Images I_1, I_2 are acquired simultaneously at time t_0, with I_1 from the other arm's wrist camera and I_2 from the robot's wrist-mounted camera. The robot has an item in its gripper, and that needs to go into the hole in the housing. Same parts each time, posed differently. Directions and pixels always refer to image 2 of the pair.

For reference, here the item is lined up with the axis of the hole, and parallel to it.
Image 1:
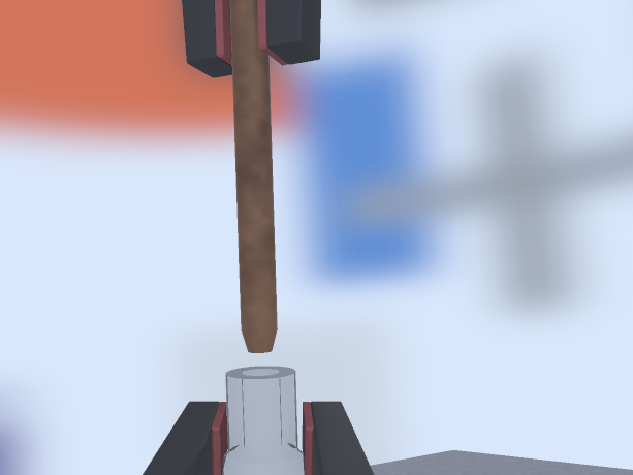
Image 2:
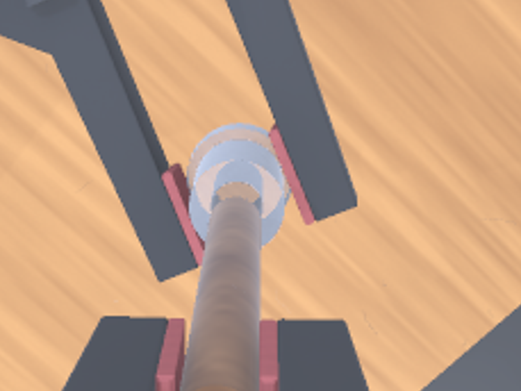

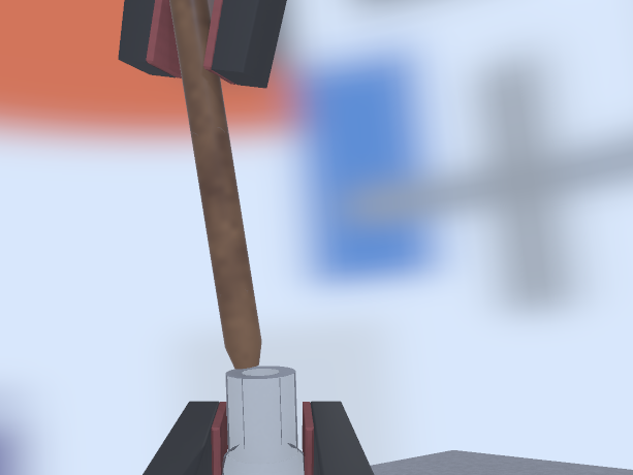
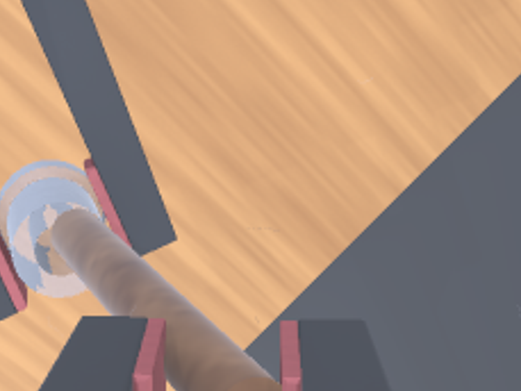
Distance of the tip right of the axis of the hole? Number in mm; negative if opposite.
+2.2
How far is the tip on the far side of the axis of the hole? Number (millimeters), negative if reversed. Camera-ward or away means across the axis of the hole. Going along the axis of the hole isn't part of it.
-3.4
